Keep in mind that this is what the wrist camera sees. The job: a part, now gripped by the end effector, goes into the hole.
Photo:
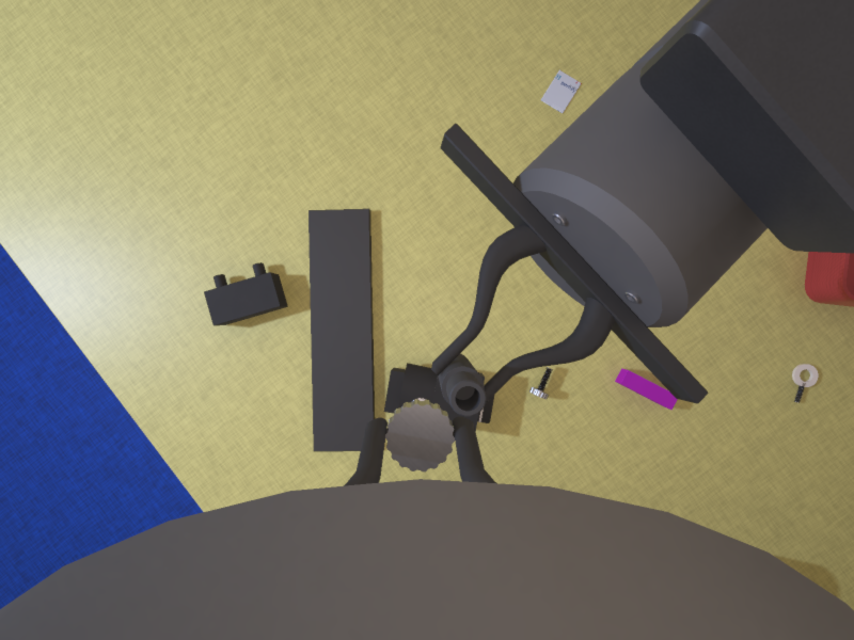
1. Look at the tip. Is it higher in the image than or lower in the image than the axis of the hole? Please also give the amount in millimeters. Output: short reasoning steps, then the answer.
Tip at [419, 409], hole at [467, 398]
Gap along the axis ≈ 9.5 mm
Pushed straight in, it lands at [419, 400]
Its miss has a component of 1.2 px toward the bottom of the picture
Scale that way ≈ 3.51 px/mm
Offset = 1.2 / 3.51 = 0.3 mm
=> lower, 0.3 mm
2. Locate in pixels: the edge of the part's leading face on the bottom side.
[419, 420]
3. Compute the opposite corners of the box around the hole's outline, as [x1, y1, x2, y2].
[455, 386, 480, 411]
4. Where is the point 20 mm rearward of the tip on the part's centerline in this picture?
[420, 434]
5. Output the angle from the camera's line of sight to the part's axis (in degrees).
15°
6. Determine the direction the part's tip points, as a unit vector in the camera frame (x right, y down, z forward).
[-0.02, -0.06, 1.00]
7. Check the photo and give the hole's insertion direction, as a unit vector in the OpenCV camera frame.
[-0.02, -0.06, 1.00]
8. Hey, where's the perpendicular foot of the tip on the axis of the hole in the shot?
[472, 407]
